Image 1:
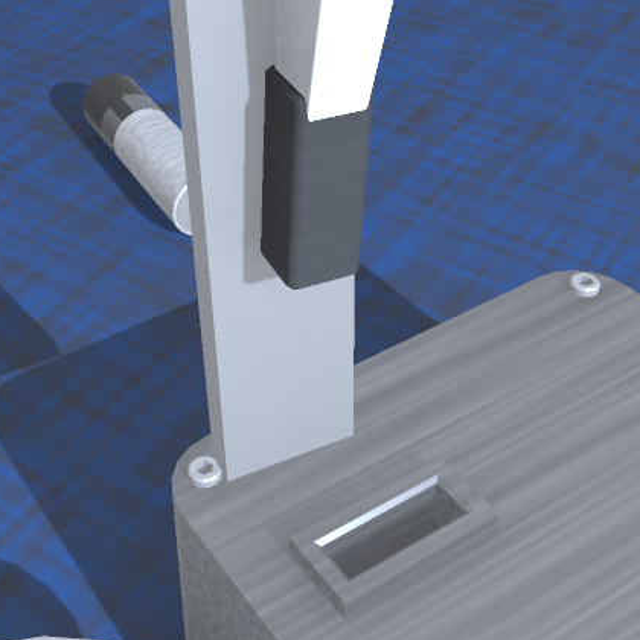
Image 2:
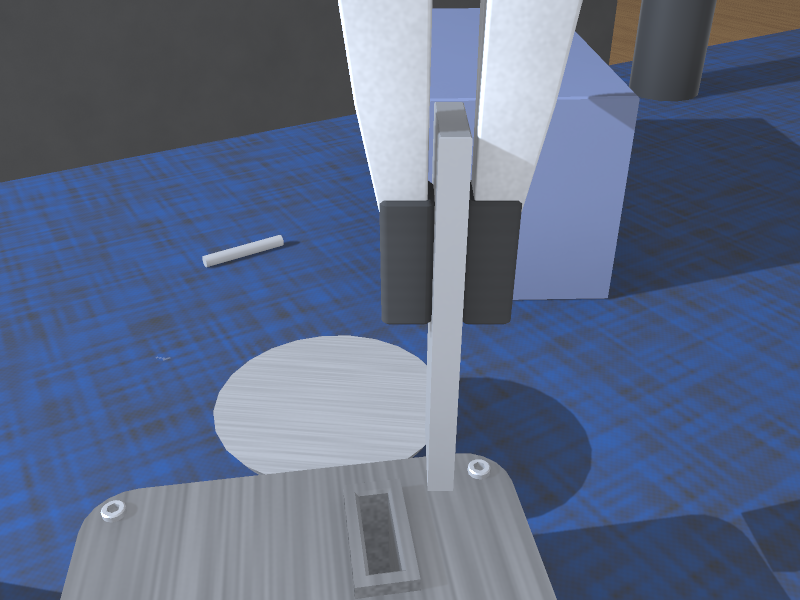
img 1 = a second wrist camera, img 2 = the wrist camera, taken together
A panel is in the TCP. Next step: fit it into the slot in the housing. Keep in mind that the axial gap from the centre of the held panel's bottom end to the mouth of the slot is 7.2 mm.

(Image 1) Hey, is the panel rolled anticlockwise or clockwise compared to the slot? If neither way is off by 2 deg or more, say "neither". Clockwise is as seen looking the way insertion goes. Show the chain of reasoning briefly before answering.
Across its tip, its midline runs from (220, 469) to (344, 424)
Matched to the slot, that would run from (225, 476) to (339, 417)
So it's rolled about 9° clockwise
Answer: Clockwise
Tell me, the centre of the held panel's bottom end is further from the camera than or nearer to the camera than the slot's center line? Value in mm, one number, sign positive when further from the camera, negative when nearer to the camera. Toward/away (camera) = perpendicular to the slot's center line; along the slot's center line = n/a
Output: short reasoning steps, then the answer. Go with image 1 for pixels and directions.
Image 1: tip at (283, 446), slot at (395, 525)
Image 2: tip at (438, 458), slot at (379, 529)
Let g be the gap along the axis, d the offset away from image 1's camera, and s the offset to the right in image 1
s ≈ -13.1 mm
In image 1 it looks 7.3 mm out along the axis: 0.64 g + 0.77 d + 0.06 s = 7.3
In image 2 it looks 11.3 mm out along the axis: 0.66 g - 0.4 d - 0.63 s = 11.3
Solving: g = 7.3 mm, d = 4.4 mm
Answer: 4.4
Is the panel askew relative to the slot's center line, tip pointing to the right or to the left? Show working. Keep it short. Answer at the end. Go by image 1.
Tip at (283, 446)
50 mm back along its center line: (266, 63)
If it were straight, that would be at (281, 63)
The difference has a component of 14.4 px to the left
At about 11.02 px/mm, that's 14.4 / 11.02 = 1.3 mm
Its upper end leans asin(1.3 / 50) = 1° that way, so its tip points to the right
Answer: Right
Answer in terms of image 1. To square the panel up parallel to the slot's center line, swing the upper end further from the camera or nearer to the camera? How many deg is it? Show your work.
Tip at (283, 446)
50 mm back along its center line: (266, 63)
If it were straight, that would be at (281, 63)
The difference has a component of 0.1 px further from the camera
At about 5.34 px/mm, that's 0.1 / 5.34 = 0.0 mm
Its upper end leans asin(0.0 / 50) = 0° that way
Answer: 0 deg
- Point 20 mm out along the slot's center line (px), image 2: (376, 440)
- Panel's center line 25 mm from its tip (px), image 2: (443, 339)
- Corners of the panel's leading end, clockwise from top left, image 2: (425, 428), (448, 429), (453, 491), (427, 491)
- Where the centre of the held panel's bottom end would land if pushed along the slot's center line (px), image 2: (437, 488)
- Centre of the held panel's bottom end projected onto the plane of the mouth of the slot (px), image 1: (283, 488)
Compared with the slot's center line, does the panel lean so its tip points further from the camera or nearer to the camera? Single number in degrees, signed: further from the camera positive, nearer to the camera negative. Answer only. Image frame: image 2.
-1
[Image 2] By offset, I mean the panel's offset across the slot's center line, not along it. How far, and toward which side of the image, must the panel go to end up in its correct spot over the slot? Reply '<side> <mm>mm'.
left 10.2mm
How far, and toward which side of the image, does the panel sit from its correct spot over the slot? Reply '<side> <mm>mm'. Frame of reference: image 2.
right 10.2mm
